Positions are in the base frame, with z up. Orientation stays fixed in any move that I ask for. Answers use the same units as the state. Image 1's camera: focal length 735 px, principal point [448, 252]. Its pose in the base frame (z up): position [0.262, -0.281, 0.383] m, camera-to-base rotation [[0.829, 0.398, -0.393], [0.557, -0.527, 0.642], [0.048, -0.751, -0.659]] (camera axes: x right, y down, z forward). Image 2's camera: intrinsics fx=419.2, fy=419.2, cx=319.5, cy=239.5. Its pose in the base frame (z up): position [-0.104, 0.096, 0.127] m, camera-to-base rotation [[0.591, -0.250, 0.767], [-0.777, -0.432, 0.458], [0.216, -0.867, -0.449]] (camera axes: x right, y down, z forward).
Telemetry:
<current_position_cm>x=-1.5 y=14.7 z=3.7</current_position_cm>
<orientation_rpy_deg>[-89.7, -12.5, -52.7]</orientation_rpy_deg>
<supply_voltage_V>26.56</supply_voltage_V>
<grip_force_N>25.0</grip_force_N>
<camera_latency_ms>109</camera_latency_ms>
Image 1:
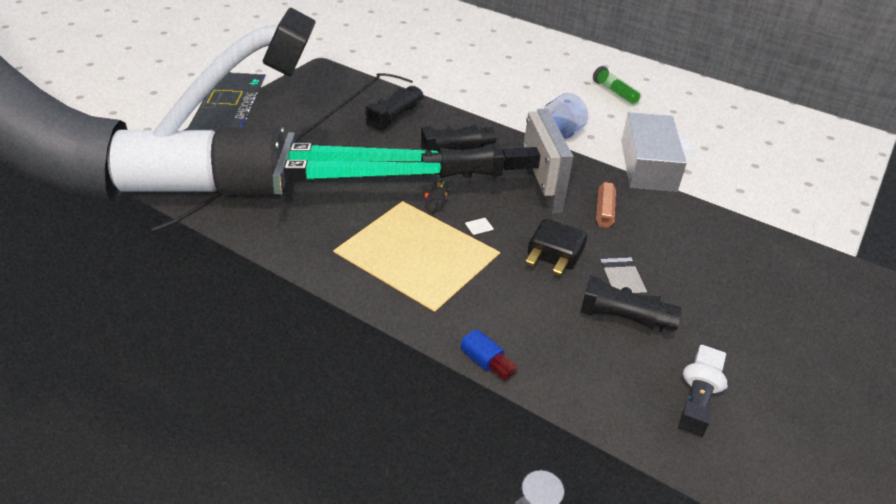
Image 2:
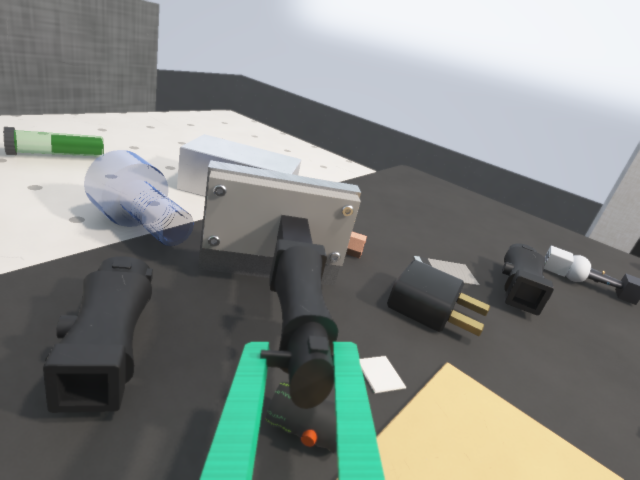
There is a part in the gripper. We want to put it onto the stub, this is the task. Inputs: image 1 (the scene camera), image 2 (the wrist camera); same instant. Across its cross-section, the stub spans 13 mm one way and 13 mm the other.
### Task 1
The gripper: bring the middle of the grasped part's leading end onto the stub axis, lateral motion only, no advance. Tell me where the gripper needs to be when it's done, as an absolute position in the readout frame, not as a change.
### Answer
x=-1.5 y=14.7 z=3.7
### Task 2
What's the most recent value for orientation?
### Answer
[-89.7, -12.5, -52.7]
